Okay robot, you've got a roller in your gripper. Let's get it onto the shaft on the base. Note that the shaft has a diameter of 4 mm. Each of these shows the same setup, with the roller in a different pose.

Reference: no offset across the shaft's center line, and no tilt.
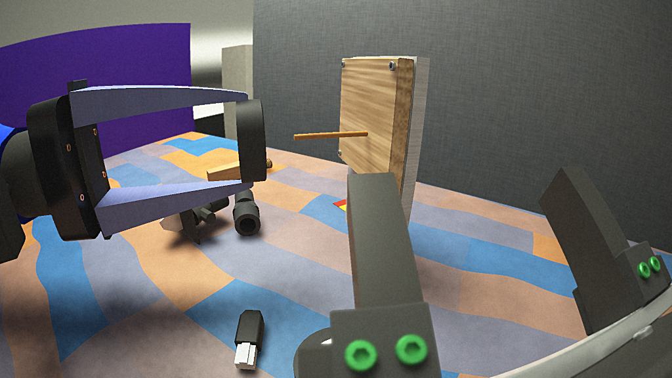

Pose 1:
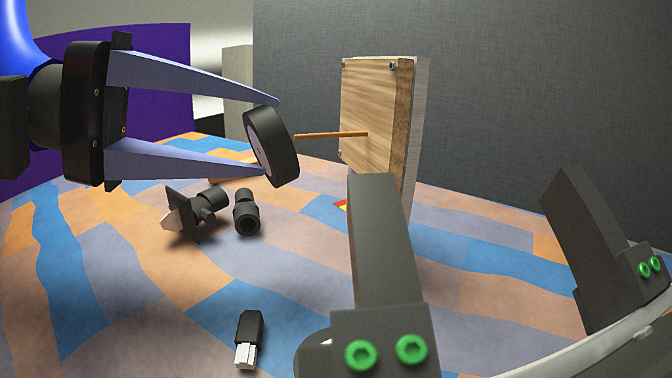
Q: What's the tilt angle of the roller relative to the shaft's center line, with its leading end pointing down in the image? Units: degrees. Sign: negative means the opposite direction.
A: -19
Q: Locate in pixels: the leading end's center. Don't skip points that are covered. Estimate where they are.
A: (280, 141)
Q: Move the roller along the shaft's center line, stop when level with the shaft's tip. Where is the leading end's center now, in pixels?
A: (294, 140)
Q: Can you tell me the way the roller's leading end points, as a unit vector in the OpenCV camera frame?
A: [0.83, -0.44, 0.34]

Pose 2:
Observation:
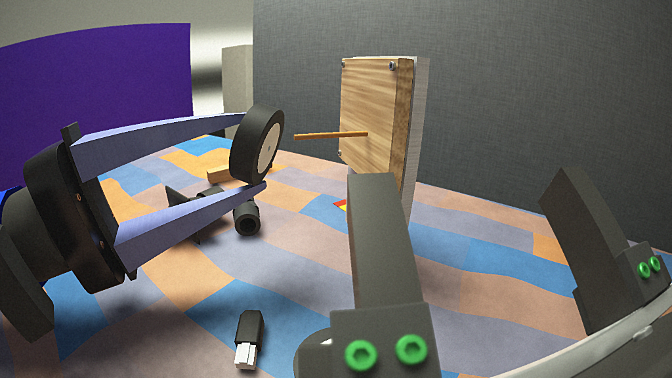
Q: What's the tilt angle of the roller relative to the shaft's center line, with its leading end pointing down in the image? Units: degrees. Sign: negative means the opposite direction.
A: 23
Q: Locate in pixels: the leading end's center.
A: (269, 148)
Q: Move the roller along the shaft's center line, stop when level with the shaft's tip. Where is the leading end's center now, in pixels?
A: (293, 146)
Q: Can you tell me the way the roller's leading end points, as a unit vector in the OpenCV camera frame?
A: [0.94, 0.35, 0.04]

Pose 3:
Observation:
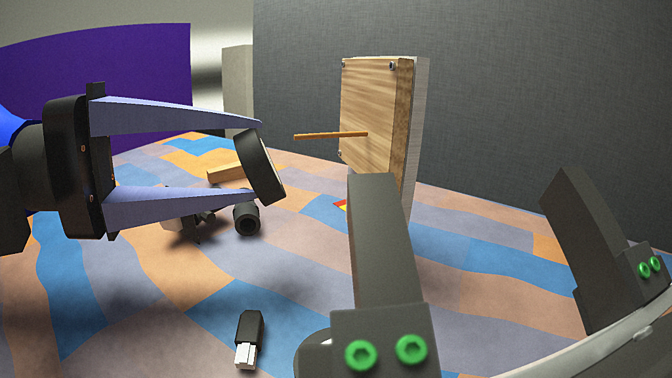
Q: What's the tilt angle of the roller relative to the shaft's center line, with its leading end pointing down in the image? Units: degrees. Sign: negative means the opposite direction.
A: -20
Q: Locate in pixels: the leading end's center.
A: (270, 161)
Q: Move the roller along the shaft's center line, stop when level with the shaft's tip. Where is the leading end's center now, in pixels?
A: (293, 159)
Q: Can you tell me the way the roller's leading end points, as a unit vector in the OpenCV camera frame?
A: [0.90, -0.42, 0.14]
